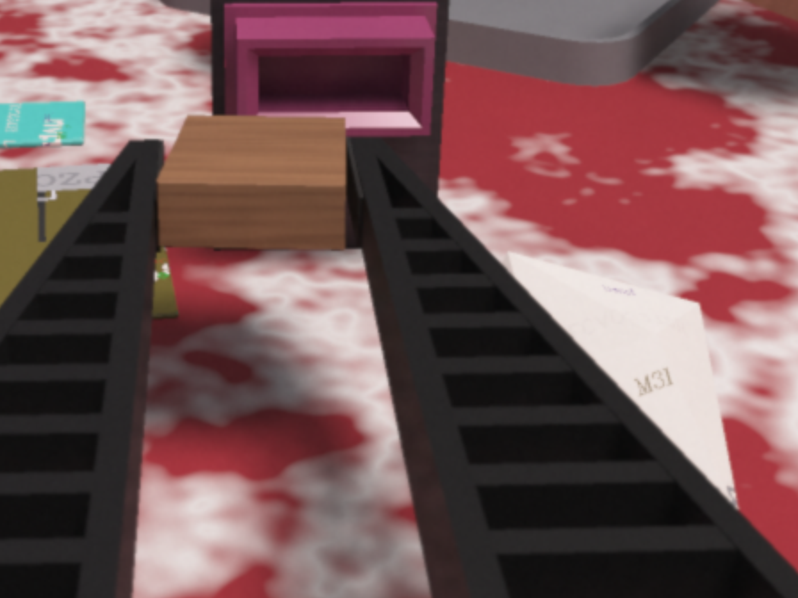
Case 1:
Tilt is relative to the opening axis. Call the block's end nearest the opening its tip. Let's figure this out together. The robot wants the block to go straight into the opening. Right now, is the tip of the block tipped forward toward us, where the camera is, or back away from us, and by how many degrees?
Back away from us, 8 degrees.

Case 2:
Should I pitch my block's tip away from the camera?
No.

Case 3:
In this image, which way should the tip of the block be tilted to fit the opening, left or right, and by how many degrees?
Left, 4 degrees

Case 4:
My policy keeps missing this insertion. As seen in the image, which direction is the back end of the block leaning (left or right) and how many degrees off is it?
Left, 4 degrees

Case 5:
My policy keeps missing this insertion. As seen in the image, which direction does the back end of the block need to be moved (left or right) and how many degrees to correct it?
Right, 4 degrees

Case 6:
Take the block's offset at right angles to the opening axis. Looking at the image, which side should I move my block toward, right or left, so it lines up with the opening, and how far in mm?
Right, 12.4 mm
